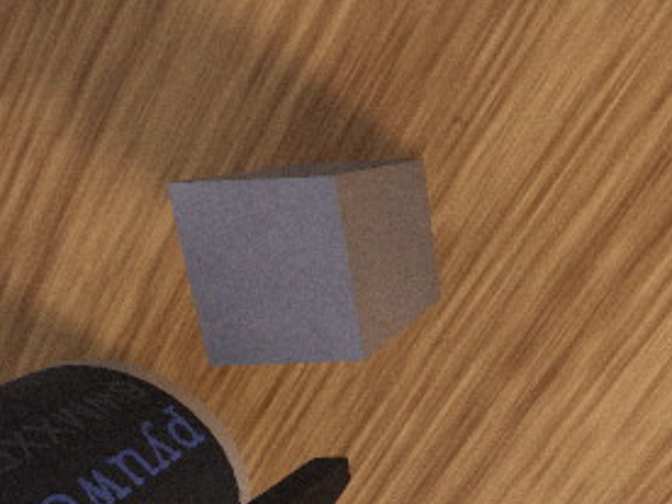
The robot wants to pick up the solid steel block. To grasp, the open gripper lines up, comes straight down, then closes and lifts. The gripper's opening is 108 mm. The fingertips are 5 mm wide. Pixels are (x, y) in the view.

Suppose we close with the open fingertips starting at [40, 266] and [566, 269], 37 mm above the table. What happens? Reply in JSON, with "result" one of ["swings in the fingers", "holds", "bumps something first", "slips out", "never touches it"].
{"result": "holds"}
